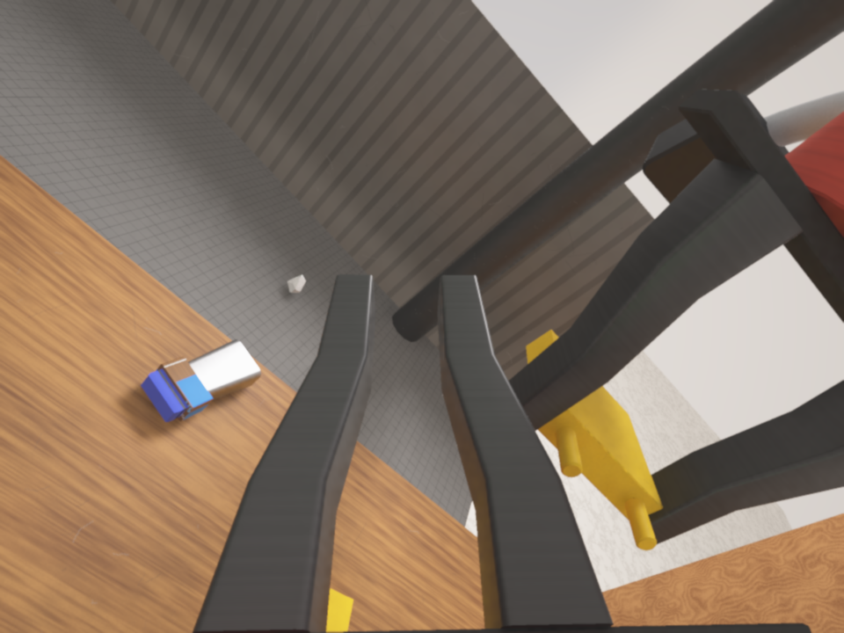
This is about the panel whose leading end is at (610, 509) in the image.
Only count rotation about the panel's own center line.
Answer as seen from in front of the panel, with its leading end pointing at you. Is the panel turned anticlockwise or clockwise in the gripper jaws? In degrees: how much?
3° clockwise

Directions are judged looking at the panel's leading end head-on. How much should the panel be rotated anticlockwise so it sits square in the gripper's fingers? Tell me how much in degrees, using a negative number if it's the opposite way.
+3
